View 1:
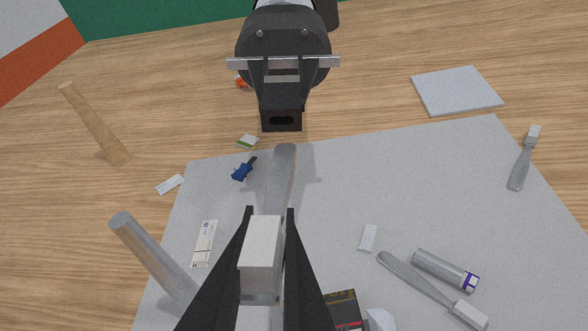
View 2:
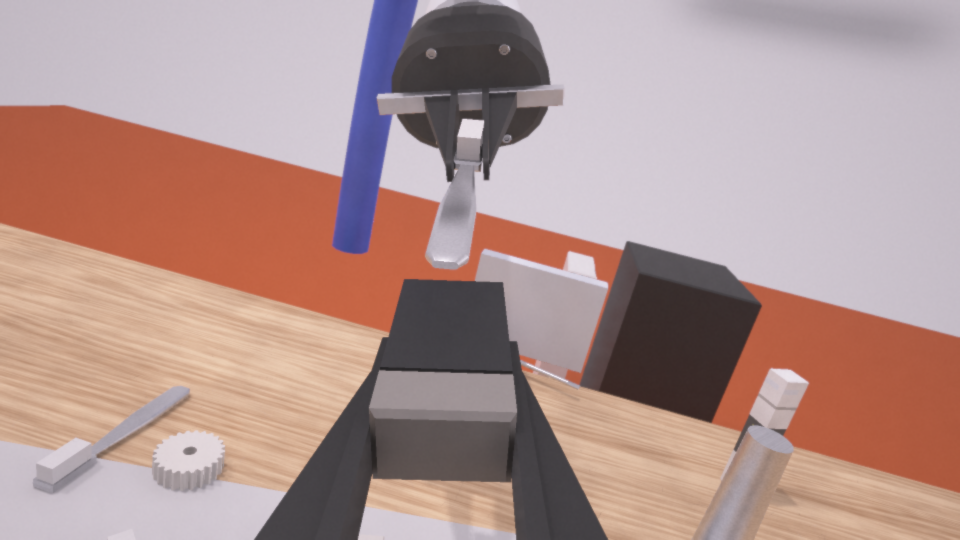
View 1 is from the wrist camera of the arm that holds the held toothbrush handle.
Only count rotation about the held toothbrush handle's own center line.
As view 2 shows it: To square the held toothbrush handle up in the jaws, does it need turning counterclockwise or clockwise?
counterclockwise
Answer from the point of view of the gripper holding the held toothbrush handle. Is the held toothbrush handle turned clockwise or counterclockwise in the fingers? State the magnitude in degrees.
7° counterclockwise
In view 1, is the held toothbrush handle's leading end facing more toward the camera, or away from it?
away
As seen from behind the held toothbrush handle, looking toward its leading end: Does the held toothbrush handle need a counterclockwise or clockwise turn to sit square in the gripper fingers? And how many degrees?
7° clockwise
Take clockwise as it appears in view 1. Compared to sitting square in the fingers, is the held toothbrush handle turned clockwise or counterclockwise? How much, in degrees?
7° counterclockwise
